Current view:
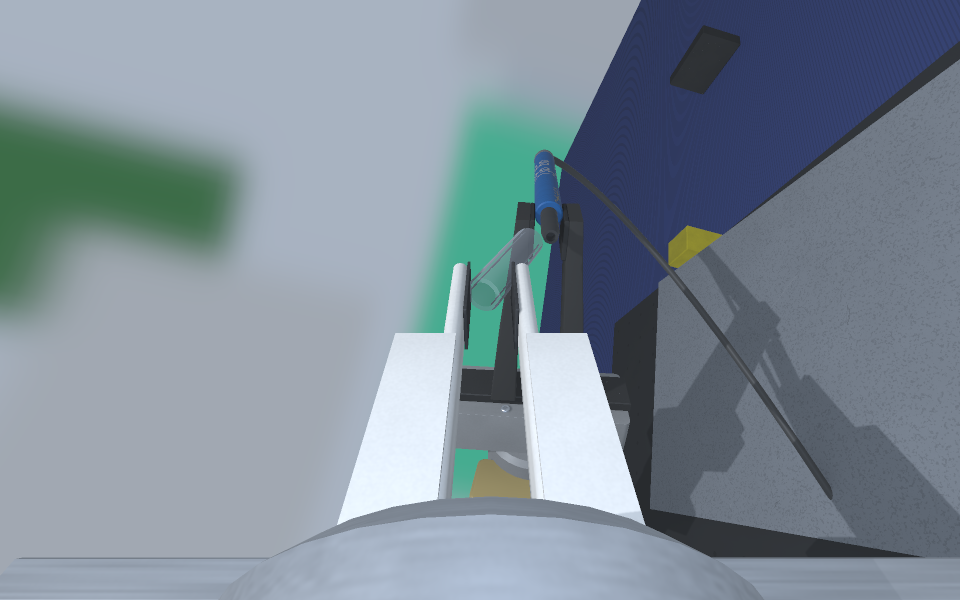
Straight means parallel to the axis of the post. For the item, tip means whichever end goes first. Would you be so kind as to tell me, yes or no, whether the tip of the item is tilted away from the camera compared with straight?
Yes
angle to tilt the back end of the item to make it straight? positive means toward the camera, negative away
-3°
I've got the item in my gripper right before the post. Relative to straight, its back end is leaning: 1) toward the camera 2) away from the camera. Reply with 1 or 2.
1
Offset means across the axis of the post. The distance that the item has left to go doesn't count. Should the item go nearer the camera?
No
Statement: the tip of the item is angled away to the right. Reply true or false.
true
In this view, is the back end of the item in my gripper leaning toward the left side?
Yes
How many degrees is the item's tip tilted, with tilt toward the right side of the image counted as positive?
17°
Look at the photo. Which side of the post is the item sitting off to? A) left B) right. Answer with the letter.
A
